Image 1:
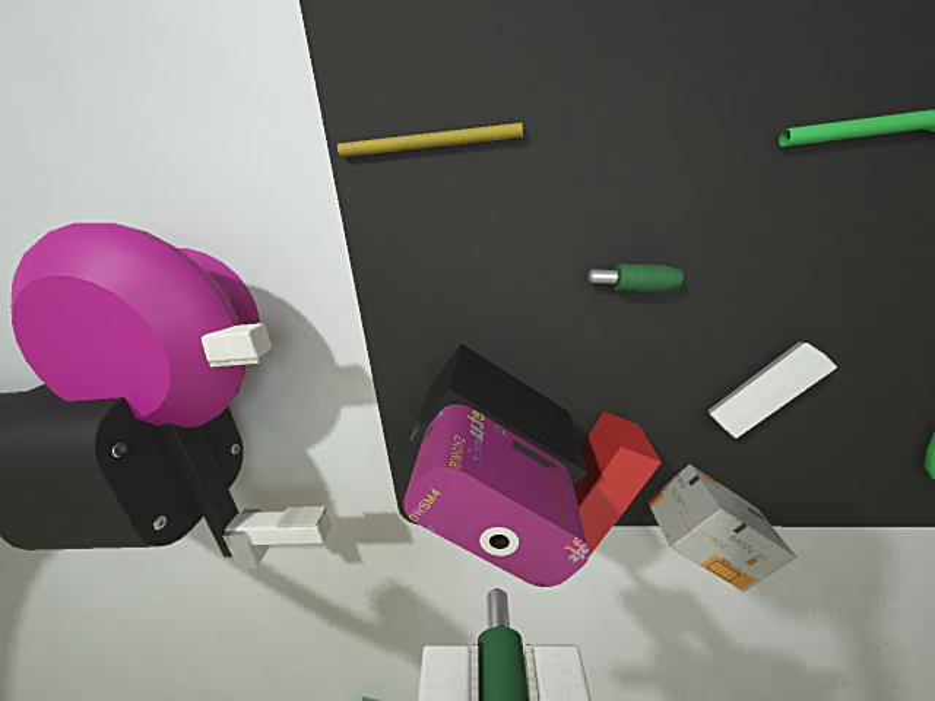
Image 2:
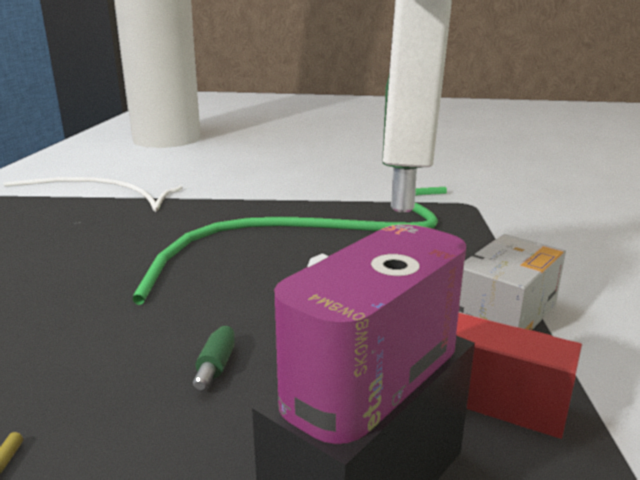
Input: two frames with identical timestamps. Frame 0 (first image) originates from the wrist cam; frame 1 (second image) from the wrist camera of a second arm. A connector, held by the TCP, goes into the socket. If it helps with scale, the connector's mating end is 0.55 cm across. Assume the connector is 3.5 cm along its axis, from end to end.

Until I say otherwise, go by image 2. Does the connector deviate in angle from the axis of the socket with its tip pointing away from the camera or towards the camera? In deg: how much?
4 degrees towards
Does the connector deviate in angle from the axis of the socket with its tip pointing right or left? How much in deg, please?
0 degrees
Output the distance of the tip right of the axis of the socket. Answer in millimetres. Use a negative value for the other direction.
0.9
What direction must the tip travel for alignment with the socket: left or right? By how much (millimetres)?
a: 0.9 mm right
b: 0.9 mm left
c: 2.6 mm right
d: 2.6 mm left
b
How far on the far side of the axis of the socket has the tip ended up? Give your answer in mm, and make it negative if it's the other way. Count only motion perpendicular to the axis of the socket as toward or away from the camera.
-0.5
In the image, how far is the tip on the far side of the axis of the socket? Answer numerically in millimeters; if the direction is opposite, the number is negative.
-0.5
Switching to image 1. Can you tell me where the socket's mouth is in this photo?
(499, 541)
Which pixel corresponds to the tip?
(496, 593)
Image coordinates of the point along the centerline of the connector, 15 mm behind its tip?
(501, 660)
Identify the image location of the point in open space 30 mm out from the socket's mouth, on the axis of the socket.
(498, 660)
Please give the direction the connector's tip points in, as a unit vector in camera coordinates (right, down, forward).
[0.00, -0.37, 0.93]
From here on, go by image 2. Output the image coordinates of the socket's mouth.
(395, 264)
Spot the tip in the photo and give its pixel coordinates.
(402, 209)
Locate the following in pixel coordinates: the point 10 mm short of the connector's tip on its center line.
(404, 167)
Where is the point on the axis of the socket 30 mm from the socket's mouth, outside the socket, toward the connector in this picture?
(402, 145)
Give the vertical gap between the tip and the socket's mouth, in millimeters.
14.7
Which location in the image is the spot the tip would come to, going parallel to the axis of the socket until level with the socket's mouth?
(399, 265)
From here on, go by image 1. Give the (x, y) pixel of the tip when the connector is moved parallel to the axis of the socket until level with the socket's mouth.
(497, 543)
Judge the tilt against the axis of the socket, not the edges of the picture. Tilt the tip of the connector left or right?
Right
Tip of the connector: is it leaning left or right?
Left.
